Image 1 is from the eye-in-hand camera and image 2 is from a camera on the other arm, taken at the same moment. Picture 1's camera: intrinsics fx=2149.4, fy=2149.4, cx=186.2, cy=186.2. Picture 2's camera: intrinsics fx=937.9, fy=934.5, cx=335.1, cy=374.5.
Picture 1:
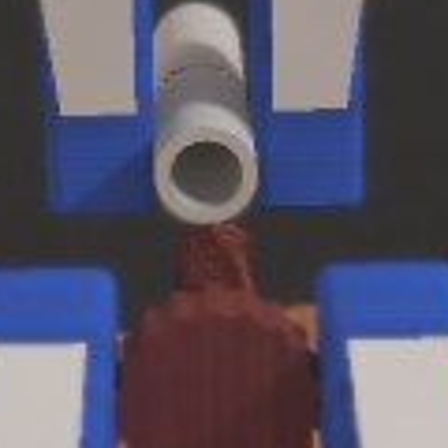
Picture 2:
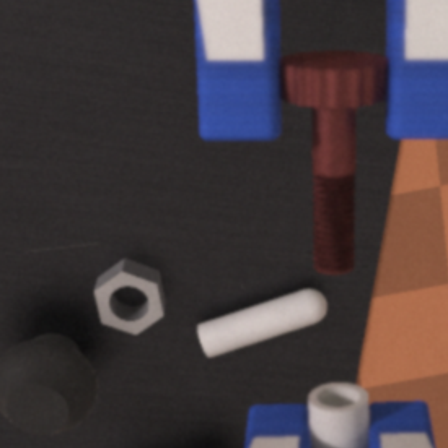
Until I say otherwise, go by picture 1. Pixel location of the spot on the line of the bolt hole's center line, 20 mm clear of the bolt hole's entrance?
(213, 263)

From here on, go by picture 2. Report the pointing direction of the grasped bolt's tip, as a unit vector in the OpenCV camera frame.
[0.00, 0.88, 0.48]

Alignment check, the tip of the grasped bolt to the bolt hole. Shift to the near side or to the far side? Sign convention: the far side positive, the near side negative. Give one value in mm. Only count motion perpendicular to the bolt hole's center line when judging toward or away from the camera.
1.5

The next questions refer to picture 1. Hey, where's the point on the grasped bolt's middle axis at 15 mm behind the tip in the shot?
(216, 329)

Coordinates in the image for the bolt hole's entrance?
(206, 175)

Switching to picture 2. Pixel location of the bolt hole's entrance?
(338, 396)

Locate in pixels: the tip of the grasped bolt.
(334, 267)

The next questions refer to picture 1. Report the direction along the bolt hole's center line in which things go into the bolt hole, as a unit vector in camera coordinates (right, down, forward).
[-0.02, -0.36, 0.93]

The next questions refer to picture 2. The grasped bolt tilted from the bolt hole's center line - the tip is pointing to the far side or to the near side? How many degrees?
Far side, 1°

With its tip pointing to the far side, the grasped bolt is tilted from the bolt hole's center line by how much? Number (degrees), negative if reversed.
1

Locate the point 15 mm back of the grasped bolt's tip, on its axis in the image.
(334, 163)

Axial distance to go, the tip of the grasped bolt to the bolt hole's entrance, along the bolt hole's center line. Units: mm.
21.8 mm

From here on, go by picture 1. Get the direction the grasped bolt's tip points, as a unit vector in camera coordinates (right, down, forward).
[0.01, -0.34, 0.94]

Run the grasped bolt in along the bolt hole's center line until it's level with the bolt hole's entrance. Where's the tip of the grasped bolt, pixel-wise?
(206, 160)

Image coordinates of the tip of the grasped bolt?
(215, 254)

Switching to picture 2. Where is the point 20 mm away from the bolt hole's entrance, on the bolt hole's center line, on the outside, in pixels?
(334, 275)

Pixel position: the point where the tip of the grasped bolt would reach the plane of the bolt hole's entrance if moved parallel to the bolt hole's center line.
(338, 401)

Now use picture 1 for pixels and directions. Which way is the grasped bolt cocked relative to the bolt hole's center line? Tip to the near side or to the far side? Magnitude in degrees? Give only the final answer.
Far side, 1°

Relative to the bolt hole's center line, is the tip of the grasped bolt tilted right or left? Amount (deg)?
Right, 1°
